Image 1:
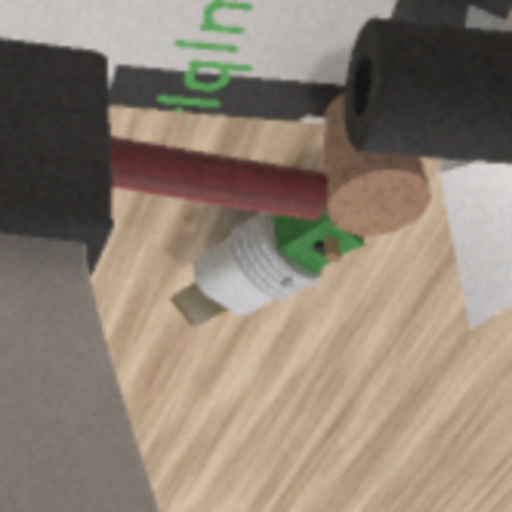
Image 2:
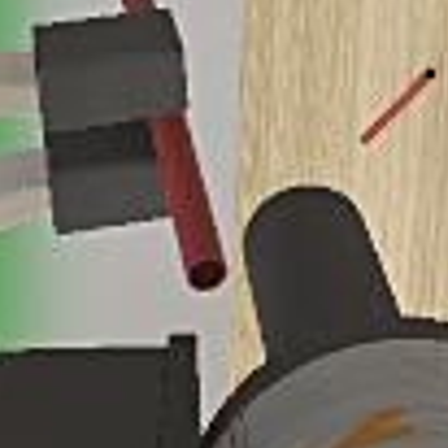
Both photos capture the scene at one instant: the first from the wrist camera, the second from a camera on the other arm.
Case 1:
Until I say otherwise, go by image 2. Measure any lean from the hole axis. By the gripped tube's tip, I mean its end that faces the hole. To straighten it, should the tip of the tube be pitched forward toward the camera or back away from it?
The tip should be pitched forward toward the camera.

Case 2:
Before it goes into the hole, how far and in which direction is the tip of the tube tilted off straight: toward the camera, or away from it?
11° away from the camera

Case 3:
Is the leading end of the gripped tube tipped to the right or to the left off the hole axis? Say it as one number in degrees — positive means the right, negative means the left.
+2

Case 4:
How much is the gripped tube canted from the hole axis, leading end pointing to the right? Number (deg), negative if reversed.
+2

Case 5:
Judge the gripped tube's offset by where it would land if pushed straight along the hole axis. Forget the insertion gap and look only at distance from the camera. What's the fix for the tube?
Move it toward the camera.

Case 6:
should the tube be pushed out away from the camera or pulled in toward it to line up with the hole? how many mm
pulled in toward the camera, 3.2 mm
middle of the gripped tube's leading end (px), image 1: (317, 195)
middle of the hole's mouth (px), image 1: (362, 84)
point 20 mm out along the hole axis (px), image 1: (148, 60)
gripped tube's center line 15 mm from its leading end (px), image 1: (161, 170)
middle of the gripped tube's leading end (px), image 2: (207, 274)
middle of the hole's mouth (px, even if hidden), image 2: (303, 239)
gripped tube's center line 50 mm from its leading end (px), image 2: (142, 19)
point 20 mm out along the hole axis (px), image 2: (275, 148)
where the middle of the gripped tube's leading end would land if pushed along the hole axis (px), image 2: (210, 294)
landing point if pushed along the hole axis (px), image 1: (356, 198)

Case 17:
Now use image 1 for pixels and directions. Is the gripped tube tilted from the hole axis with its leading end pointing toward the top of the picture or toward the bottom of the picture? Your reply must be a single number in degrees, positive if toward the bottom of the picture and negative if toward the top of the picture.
+3
